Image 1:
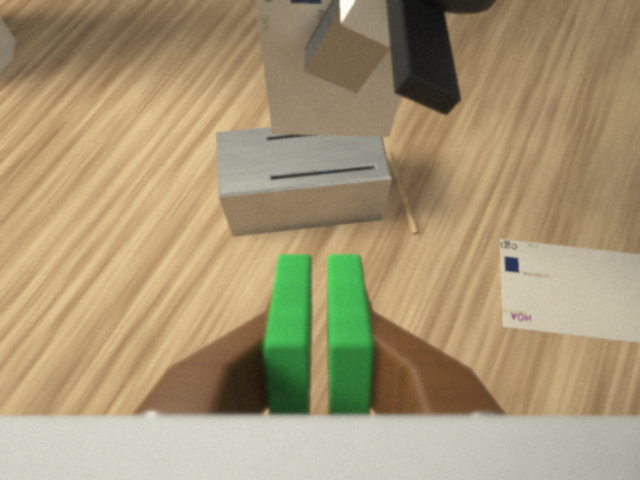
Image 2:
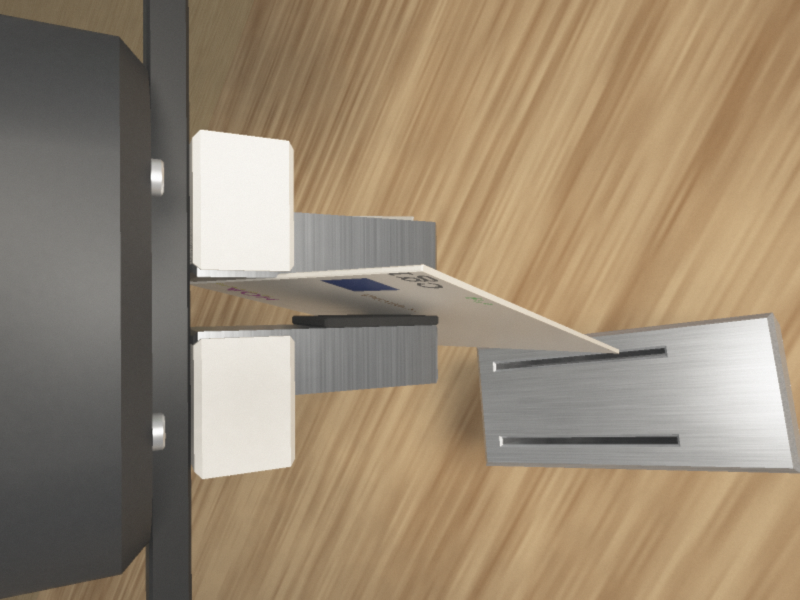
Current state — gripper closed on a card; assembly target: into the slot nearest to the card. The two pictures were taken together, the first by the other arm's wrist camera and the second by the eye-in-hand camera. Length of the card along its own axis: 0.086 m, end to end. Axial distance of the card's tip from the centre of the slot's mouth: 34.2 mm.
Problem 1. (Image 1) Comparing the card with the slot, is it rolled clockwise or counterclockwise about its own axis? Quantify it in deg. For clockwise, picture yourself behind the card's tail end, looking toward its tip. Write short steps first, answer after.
Across its tip, its midline runs from (275, 133) to (386, 136)
Matched to the slot, that would run from (275, 140) to (385, 129)
So it's rolled about 8° clockwise
Final answer: 8° clockwise

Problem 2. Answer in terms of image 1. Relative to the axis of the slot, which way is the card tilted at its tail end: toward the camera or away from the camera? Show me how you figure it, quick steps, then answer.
Tip at (330, 134)
30 mm back along its center line: (334, 94)
If it were straight, that would be at (332, 88)
The difference has a component of 5.1 px toward the camera
At about 1.91 px/mm, that's 5.1 / 1.91 = 2.7 mm
Its tail end leans asin(2.7 / 30) = 5° that way, so its tip points away from the camera
Final answer: Toward

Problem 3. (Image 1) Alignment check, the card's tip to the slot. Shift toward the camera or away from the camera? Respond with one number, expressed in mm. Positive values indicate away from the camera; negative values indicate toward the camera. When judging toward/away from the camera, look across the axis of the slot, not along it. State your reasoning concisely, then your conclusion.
Image 1: tip at (330, 134), slot at (323, 171)
Image 2: tip at (518, 347), slot at (572, 359)
Let g be the gap along the axis, d the offset away from image 1's camera, and s the offset to the right in image 1
s ≈ 3.2 mm
In image 1 it looks 16.9 mm out along the axis: 0.55 g + 0.83 d - 0.01 s = 16.9
In image 2 it looks -2.4 mm across the axis (down is positive): 1.0 d = -2.4
Solving: g = 34.4 mm, d = -2.4 mm
Final answer: 2.4

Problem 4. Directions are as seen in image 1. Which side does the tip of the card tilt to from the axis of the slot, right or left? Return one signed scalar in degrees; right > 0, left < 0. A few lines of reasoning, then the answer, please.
Tip at (330, 134)
30 mm back along its center line: (334, 94)
If it were straight, that would be at (332, 88)
The difference has a component of 1.6 px right
At about 2.47 px/mm, that's 1.6 / 2.47 = 0.6 mm
Its tail end leans asin(0.6 / 30) = 1° that way, so its tip points left
Final answer: -1
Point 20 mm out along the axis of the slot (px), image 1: (323, 149)
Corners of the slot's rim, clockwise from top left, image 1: (271, 175), (374, 164), (375, 168), (271, 179)
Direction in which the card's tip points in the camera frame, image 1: [-0.02, 0.35, 0.94]
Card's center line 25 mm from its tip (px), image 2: (474, 334)
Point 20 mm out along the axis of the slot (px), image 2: (549, 358)
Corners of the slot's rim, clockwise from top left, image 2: (495, 363), (663, 347), (664, 355), (495, 369)
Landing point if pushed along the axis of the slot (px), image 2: (562, 351)
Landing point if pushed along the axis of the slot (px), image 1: (329, 175)

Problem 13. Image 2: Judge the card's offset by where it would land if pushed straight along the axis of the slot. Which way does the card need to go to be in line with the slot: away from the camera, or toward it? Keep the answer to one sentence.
It needs to go toward the camera.

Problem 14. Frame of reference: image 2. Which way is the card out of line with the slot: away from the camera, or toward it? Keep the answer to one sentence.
It is out of line away from the camera.

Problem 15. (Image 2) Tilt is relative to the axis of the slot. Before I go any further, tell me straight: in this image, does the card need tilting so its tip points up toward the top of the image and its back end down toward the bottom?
Yes

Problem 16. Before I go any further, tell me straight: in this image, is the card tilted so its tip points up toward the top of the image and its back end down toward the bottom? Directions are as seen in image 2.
No
